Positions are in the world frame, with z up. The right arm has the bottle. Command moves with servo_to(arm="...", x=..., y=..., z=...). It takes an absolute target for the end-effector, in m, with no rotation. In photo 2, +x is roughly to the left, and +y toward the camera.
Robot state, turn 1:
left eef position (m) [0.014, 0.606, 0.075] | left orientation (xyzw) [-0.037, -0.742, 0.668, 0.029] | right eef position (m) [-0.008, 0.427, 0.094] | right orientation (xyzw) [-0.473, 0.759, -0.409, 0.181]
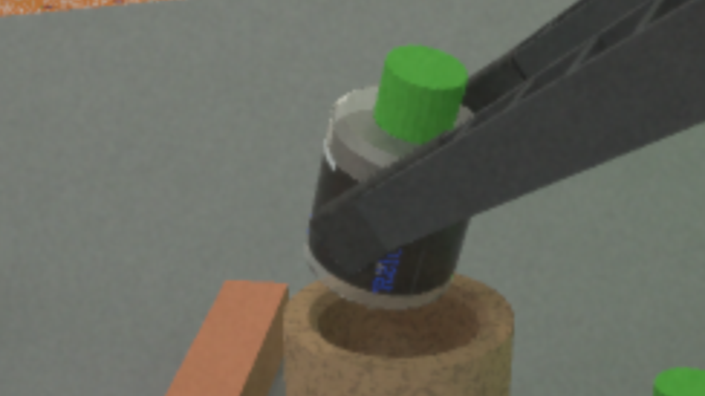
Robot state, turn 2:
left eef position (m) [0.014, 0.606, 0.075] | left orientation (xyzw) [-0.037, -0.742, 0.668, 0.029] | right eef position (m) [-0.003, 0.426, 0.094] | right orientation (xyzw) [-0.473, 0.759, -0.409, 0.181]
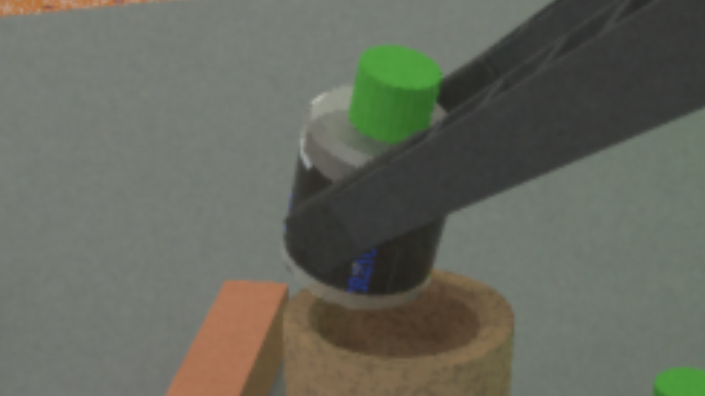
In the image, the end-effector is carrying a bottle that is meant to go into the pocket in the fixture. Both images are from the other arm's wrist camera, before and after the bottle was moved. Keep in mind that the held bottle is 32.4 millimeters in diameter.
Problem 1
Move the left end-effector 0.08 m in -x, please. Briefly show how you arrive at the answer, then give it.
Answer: Now at [0.014, 0.606, 0.075]
Move by [-0.080, 0.000, 0.000]
x: 0.014 - 0.080 = -0.066
y: 0.606 + 0.000 = 0.606
z: 0.075 + 0.000 = 0.075
Answer: servo_to(arm="left", x=-0.066, y=0.606, z=0.075)
